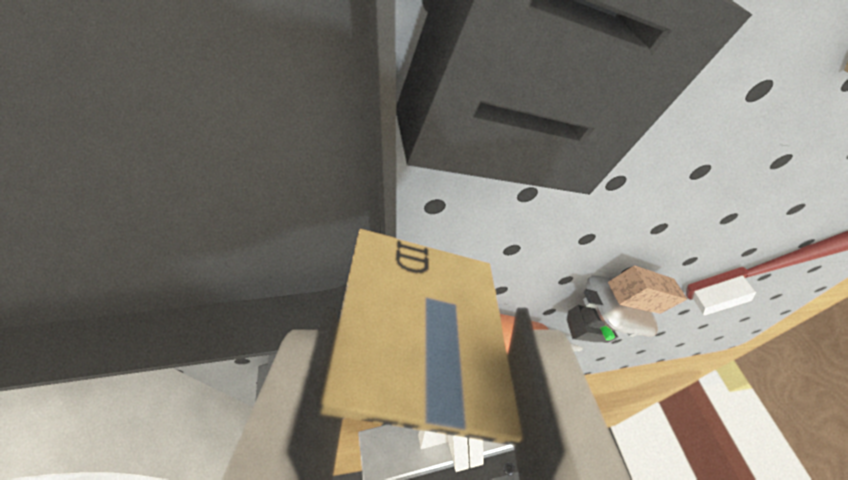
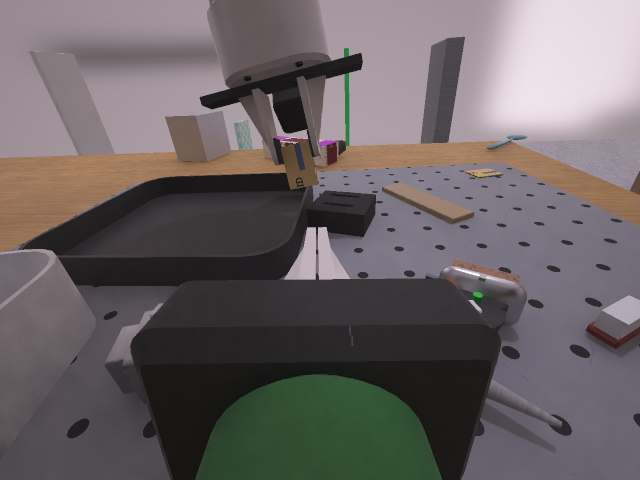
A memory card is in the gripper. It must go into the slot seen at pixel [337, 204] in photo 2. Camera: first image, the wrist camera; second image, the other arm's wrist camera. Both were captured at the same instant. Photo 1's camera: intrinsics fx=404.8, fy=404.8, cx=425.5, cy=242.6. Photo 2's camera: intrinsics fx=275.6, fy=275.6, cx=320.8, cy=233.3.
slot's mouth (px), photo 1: (534, 125)
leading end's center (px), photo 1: (425, 250)
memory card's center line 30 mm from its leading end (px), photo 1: (425, 410)
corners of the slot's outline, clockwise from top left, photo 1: (481, 104), (590, 130), (580, 143), (473, 119)
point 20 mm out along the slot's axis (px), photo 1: (574, 200)
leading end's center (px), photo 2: (304, 187)
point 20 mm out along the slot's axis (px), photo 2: (336, 180)
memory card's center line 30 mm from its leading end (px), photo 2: (295, 146)
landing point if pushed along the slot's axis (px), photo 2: (306, 210)
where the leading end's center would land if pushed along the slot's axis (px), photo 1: (409, 175)
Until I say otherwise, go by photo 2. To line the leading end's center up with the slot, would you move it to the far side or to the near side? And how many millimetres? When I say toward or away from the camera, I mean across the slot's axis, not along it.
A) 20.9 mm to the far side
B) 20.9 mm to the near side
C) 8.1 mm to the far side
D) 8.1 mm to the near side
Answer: C
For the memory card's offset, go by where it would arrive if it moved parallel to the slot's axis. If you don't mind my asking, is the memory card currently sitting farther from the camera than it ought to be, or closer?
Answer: closer
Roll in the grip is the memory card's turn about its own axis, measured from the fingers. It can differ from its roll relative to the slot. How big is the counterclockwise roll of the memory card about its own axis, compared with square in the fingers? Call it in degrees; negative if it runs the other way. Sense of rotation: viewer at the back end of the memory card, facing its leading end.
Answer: -18.7
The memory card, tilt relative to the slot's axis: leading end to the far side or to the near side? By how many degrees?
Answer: near side, 15.2 deg
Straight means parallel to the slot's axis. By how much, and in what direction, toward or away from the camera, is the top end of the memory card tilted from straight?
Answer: 15.2° away from the camera
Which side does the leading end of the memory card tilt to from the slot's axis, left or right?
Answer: right
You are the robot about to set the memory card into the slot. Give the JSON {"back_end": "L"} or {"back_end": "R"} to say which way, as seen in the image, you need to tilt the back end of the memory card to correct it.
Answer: {"back_end": "R"}
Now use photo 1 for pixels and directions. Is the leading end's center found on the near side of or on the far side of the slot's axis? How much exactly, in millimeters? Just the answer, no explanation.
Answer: far side, 0.3 mm
